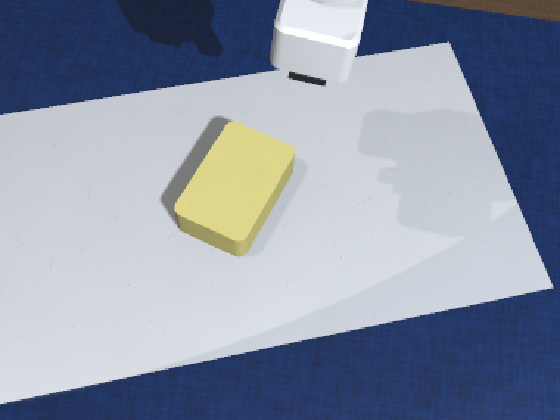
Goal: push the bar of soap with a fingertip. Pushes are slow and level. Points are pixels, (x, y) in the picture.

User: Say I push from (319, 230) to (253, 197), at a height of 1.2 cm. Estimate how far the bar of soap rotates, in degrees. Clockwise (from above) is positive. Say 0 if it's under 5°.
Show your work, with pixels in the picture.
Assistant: In the picture, it goes mostly left.
The center of mass is at (236, 187).
The push's line passes through the center of mass.
Pushing left, through the center of mass, slides it with almost no turn.
Answer: 0
